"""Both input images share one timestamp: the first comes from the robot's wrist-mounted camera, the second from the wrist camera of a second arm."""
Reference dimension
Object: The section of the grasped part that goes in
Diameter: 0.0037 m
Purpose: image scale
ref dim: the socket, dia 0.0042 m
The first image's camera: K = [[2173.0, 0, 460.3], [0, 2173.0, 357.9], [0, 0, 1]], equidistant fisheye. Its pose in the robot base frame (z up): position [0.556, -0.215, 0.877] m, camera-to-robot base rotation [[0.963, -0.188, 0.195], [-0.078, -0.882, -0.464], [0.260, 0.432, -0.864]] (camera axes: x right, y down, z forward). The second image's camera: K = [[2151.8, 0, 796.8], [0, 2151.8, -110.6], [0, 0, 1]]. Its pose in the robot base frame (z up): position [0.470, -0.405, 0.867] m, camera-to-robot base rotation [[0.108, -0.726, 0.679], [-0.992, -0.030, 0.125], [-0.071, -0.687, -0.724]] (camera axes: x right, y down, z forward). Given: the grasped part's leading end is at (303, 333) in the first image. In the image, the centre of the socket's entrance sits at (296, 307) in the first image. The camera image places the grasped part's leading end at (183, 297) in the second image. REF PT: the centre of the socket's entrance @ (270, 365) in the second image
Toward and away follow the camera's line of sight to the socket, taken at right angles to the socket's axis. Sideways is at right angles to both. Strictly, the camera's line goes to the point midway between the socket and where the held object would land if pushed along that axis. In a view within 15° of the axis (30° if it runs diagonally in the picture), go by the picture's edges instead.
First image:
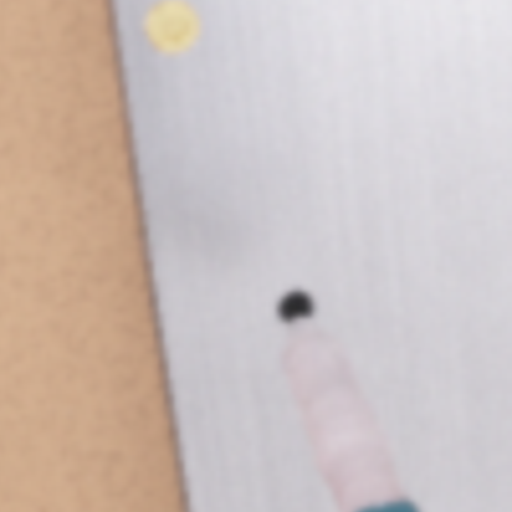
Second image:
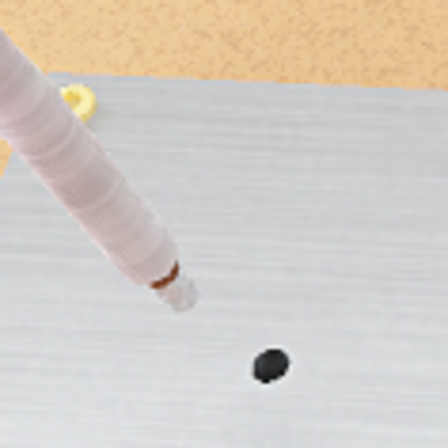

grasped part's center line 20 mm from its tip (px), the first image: (330, 399)
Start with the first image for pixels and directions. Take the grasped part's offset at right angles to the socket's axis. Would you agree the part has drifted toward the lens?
Yes
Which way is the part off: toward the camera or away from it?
Toward the camera, 5.1 mm.
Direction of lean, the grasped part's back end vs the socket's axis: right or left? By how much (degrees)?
0.9 degrees left
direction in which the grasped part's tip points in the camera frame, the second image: [0.21, 0.64, 0.74]
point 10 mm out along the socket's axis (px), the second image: (247, 316)
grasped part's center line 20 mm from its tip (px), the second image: (97, 194)
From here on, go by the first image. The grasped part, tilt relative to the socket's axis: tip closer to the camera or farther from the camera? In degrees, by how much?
8.3 degrees farther
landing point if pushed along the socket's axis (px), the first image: (274, 271)
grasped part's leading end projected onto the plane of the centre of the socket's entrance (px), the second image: (224, 377)
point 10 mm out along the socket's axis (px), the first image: (314, 346)
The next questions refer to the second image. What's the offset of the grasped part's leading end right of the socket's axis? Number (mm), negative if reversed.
-4.9
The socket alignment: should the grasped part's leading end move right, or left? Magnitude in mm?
4.9 mm right
